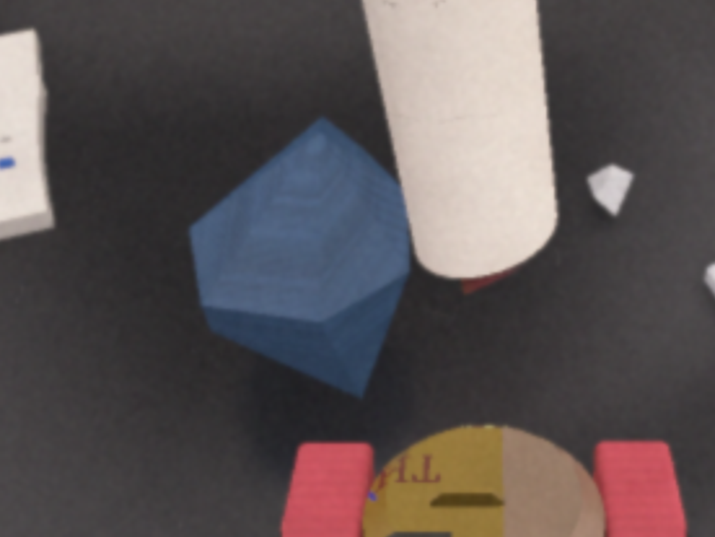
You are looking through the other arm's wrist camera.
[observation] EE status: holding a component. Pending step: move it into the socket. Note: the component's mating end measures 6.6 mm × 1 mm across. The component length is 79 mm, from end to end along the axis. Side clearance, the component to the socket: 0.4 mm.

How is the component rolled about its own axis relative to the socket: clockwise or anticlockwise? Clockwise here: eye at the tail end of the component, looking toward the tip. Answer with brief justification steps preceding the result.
Across its tip, its midline runs from (462, 291) to (524, 262)
Matched to the socket, that would run from (459, 279) to (528, 273)
So it's rolled about 25° anticlockwise
Answer: anticlockwise
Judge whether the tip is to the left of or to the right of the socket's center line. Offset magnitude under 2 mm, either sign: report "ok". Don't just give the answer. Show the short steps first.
Tip at (493, 276), socket at (466, 497)
Gap along the axis ≈ 26.1 mm
Pushed straight in, it lands at (493, 492)
Its miss has a component of 26.6 px to the right
Scale that way ≈ 9.8 px/mm
Offset = 26.6 / 9.8 = 2.7 mm
Answer: right
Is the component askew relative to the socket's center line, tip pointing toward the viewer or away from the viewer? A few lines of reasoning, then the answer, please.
If it were straight, the component would be seen about 56° from end-on
It's seen about 42° from end-on
Its tail end leans 56 - 42 = 14° toward the viewer, so its tip points away from the viewer
Answer: away
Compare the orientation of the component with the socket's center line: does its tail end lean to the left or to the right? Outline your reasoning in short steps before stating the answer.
Tip at (493, 276)
20 mm back along its center line: (468, 112)
If it were straight, that would be at (494, 80)
The difference has a component of 25.7 px to the left
At about 11.86 px/mm, that's 25.7 / 11.86 = 2.2 mm
Its tail end leans asin(2.2 / 20) = 6° that way, so its tip points to the right
Answer: left
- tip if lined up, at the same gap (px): (464, 281)
